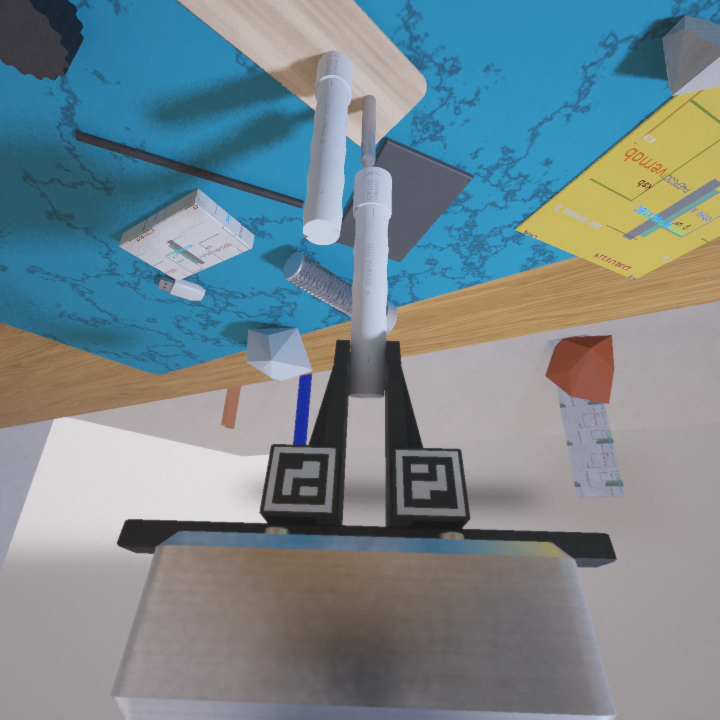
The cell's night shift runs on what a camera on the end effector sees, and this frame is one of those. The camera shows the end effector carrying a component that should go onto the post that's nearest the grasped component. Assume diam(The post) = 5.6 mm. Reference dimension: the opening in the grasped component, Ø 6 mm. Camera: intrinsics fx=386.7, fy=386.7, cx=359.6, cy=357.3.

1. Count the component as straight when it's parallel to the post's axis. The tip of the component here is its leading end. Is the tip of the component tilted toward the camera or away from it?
toward

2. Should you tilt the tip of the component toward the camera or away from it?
away

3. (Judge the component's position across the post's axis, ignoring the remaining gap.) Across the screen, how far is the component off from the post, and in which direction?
2.1 mm to the right

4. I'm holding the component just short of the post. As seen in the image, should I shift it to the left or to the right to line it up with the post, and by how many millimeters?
To the left, 2.1 mm
